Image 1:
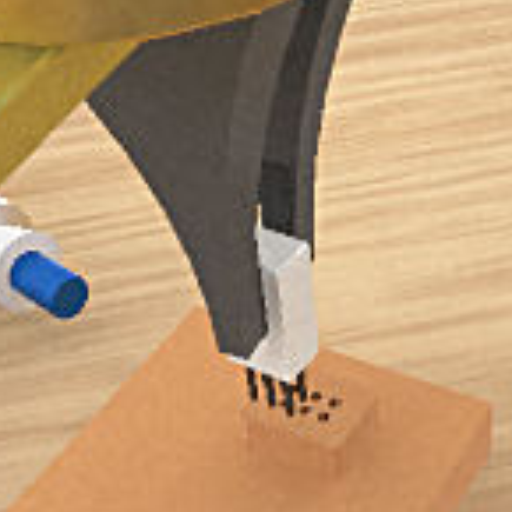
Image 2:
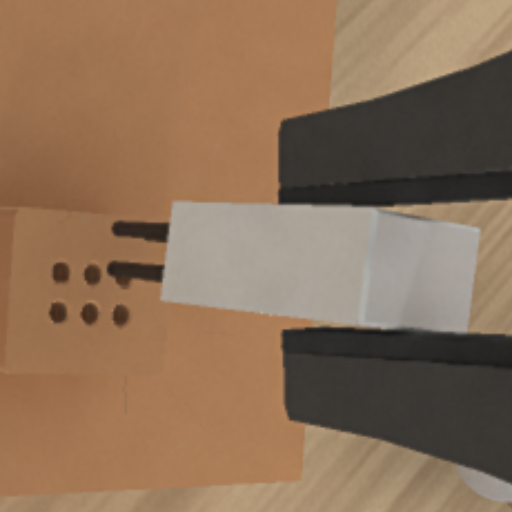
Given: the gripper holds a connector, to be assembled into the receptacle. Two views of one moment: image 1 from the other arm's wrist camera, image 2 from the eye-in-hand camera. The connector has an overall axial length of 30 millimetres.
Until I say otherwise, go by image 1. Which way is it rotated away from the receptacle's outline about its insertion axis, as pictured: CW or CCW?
CW

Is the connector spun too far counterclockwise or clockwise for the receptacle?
Clockwise

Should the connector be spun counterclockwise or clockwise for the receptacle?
Counterclockwise

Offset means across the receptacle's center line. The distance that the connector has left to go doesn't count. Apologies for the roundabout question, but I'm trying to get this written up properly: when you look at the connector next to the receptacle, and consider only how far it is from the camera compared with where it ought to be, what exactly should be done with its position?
Move it farther from the camera

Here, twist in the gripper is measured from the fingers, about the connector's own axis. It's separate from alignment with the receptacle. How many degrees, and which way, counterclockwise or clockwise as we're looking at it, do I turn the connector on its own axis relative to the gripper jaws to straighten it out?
8 degrees counterclockwise

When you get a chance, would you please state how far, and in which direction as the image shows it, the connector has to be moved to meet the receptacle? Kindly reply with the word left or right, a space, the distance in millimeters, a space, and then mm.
right 4.9 mm

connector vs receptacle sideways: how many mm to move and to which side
4.9 mm, right

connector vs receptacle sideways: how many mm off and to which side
4.9 mm, left
